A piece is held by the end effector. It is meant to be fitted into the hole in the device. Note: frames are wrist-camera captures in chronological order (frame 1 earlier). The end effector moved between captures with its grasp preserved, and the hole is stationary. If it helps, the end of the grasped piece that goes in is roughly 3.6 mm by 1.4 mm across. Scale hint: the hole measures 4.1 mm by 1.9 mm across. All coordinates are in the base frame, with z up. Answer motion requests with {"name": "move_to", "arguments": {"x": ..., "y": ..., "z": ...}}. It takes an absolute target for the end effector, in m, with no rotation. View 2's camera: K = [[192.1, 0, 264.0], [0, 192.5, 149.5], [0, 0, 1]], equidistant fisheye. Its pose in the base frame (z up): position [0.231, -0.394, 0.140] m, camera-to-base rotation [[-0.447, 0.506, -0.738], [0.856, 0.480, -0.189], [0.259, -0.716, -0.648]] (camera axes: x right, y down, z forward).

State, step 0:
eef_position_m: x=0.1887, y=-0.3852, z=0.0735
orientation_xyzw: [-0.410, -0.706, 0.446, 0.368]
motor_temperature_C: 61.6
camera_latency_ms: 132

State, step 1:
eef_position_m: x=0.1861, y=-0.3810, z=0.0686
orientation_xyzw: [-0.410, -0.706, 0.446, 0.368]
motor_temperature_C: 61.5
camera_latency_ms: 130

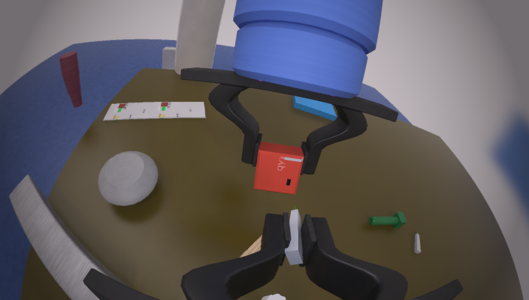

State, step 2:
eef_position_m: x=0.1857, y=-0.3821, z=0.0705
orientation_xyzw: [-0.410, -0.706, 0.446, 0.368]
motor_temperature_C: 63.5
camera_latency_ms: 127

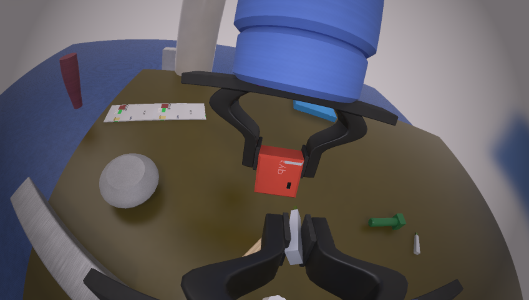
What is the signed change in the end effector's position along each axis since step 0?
x=-0.0030, y=0.0031, z=-0.0030
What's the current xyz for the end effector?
x=0.1857, y=-0.3821, z=0.0705
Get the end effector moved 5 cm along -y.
{"name": "move_to", "arguments": {"x": 0.1857, "y": -0.4321, "z": 0.0705}}
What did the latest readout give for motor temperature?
63.5 C
